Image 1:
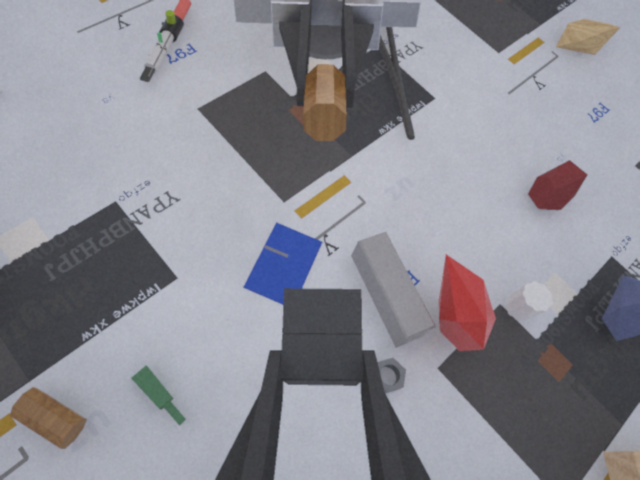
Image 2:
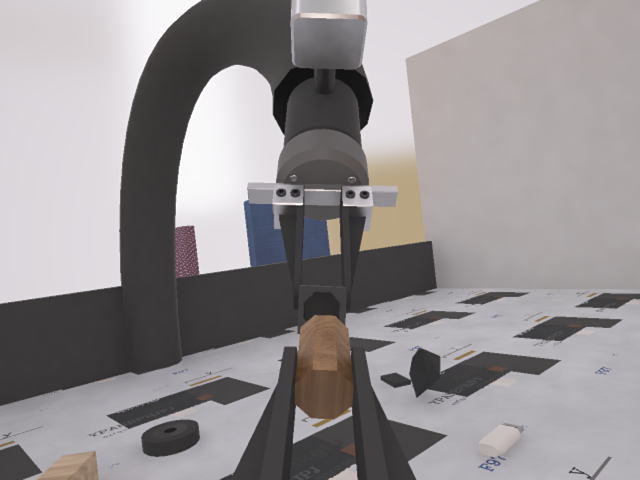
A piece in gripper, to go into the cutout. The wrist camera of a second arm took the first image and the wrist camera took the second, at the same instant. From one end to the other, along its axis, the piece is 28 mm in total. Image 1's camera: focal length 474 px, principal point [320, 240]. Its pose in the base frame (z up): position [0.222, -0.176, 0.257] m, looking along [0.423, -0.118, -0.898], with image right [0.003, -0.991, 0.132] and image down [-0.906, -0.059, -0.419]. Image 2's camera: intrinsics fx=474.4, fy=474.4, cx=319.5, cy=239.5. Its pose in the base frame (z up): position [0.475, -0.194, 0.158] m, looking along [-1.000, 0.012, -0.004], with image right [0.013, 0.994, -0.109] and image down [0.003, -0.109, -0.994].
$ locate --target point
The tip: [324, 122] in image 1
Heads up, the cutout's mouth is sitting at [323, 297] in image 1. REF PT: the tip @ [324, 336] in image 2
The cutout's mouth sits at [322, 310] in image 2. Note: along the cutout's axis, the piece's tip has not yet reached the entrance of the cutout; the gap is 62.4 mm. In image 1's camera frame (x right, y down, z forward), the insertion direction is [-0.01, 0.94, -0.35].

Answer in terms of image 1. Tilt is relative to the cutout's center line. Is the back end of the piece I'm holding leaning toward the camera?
No.

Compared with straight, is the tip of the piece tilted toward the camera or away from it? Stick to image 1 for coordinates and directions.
The tip is tilted 24° toward the camera.

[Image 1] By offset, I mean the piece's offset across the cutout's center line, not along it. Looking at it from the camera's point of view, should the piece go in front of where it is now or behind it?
front

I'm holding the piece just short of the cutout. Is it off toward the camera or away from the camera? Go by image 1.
It's off away from the camera.
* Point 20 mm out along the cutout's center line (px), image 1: [323, 233]
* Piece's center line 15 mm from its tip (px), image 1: [325, 100]
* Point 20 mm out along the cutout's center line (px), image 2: [322, 314]
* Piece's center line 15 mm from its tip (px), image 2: [324, 364]
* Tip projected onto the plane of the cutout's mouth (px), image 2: [322, 319]
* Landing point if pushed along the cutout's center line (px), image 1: [322, 300]
